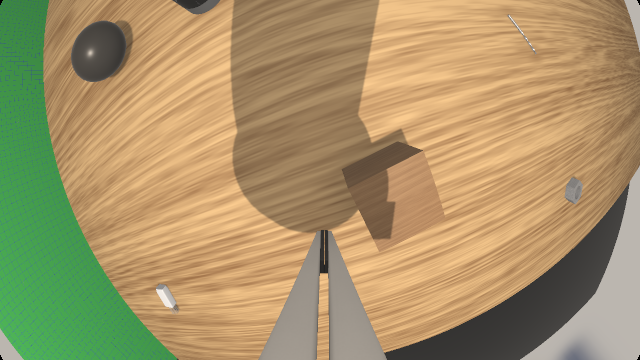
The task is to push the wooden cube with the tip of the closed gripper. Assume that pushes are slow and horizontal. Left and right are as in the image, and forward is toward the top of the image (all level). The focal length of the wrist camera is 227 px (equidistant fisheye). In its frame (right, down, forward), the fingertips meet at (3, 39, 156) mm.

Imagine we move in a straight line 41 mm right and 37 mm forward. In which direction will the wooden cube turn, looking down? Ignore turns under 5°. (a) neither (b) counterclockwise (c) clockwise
c

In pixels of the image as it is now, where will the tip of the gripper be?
(387, 186)

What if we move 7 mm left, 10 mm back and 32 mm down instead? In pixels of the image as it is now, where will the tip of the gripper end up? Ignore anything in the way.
(316, 228)
